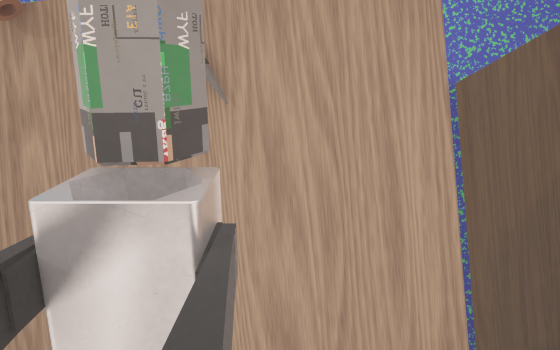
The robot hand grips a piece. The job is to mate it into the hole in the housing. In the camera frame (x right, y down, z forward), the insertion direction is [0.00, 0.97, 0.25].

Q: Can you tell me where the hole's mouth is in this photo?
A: [137, 181]
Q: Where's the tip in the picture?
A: [148, 154]
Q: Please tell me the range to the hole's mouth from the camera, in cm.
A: 12.9 cm
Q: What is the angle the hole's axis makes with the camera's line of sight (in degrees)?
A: 76°
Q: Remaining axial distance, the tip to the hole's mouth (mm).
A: 4.8 mm
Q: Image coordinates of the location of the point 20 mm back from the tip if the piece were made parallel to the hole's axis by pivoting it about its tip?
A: [143, 94]
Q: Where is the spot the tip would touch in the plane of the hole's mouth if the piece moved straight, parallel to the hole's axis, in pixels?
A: [149, 168]
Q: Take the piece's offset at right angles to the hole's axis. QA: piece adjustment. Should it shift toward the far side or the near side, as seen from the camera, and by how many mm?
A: Near side, 17.3 mm
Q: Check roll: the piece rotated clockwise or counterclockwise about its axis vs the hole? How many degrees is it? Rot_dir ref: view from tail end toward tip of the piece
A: counterclockwise, 4°
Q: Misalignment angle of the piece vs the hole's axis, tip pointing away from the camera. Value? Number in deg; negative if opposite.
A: 0
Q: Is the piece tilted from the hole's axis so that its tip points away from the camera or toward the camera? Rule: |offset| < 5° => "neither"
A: neither
